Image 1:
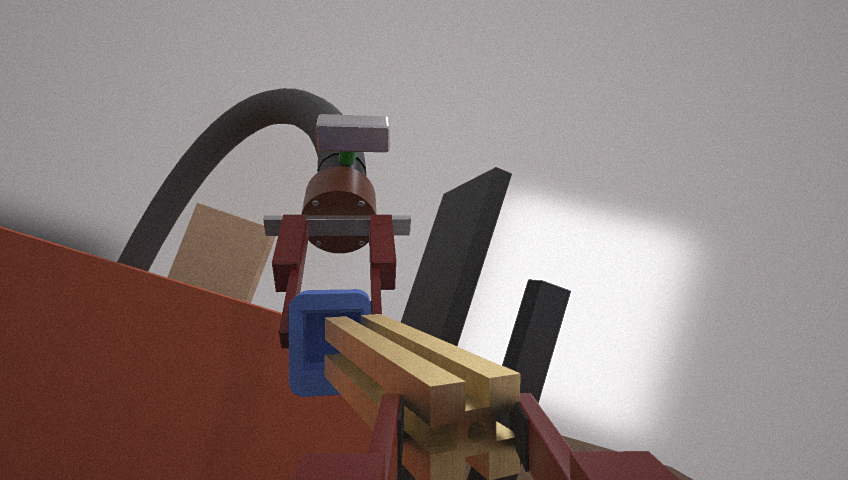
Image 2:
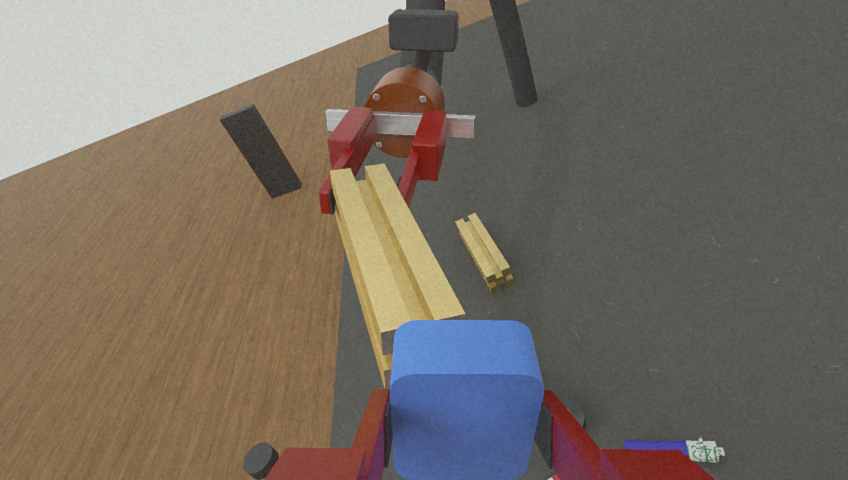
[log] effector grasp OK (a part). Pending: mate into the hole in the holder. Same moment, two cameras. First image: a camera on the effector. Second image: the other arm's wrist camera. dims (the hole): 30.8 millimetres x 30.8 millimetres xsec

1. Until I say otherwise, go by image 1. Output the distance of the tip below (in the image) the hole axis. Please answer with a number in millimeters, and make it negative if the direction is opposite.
-0.2
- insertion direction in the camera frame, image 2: [0.00, 0.57, -0.82]
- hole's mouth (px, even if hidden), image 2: [458, 374]
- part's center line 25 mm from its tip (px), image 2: [406, 307]

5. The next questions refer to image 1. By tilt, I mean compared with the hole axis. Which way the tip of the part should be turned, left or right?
It should be turned to the right.

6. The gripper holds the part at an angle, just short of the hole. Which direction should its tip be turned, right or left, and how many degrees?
Right, 17 degrees
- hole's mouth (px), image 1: [331, 341]
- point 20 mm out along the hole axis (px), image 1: [329, 350]
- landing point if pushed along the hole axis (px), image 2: [424, 374]
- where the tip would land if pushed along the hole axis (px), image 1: [353, 340]
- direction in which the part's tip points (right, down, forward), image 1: [-0.43, 0.00, 0.90]
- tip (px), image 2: [424, 353]

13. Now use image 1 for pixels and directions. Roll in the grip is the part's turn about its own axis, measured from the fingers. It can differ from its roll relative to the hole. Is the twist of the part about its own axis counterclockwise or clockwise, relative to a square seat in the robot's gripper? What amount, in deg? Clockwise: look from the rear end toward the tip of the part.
0 degrees
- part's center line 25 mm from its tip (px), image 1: [368, 354]
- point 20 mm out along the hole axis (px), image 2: [455, 331]
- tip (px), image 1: [353, 344]
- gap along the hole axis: 9.3 mm

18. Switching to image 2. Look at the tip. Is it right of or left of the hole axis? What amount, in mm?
left, 11.6 mm

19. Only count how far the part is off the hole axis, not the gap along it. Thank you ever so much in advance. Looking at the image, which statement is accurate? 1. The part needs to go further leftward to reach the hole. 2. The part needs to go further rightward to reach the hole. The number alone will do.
2
